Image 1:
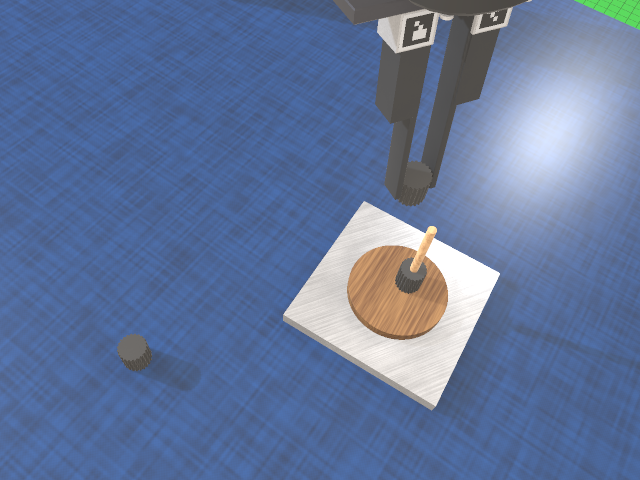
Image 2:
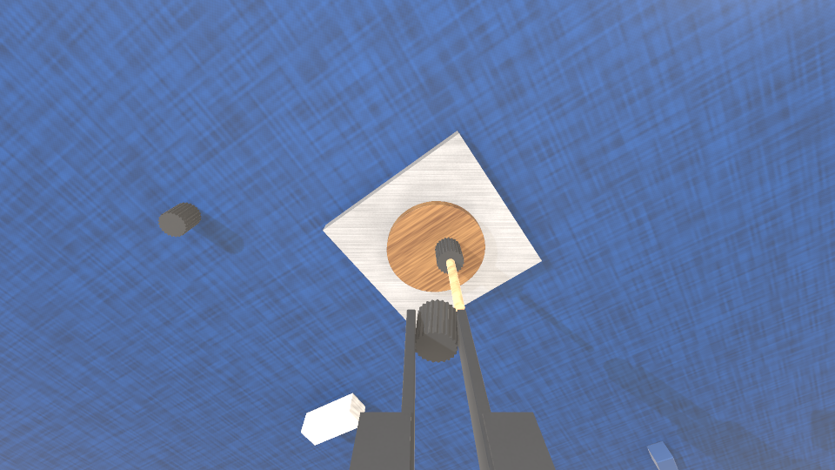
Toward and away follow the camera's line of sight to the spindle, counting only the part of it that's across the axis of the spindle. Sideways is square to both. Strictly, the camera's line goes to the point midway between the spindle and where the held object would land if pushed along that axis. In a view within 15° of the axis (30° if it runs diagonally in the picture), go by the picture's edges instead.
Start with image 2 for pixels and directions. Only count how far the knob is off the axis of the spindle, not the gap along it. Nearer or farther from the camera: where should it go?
farther
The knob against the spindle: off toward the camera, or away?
toward the camera
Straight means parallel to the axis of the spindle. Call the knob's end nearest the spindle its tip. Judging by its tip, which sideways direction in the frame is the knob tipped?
Right
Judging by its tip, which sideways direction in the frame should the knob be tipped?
Left
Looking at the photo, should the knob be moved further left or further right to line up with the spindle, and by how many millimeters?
Further right, 10.9 mm
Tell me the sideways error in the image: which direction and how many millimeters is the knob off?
Left, 10.9 mm
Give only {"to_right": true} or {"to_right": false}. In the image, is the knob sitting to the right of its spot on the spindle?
{"to_right": false}
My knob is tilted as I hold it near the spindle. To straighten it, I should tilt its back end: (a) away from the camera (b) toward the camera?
b
